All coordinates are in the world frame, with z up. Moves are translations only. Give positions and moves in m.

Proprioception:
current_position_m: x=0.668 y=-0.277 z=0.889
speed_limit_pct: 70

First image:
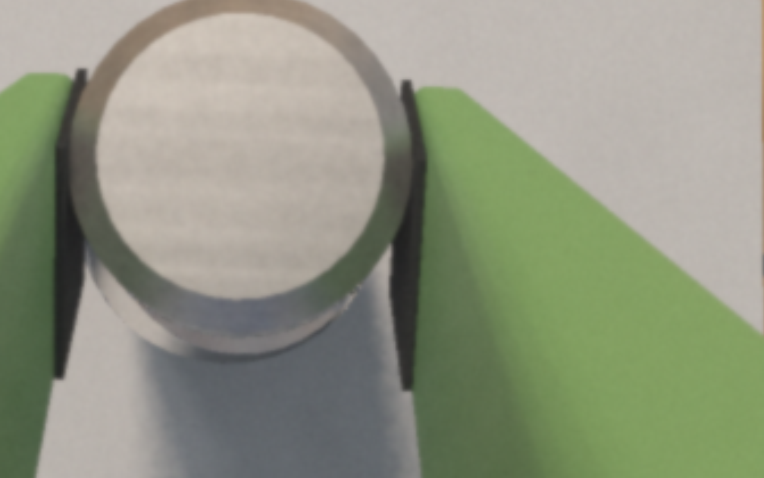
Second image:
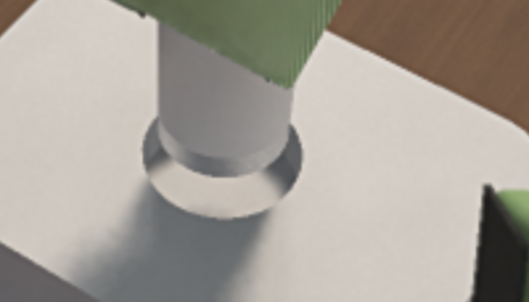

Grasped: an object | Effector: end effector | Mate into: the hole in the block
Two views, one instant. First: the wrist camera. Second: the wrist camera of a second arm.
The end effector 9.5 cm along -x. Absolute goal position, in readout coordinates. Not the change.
x=0.573 y=-0.277 z=0.889
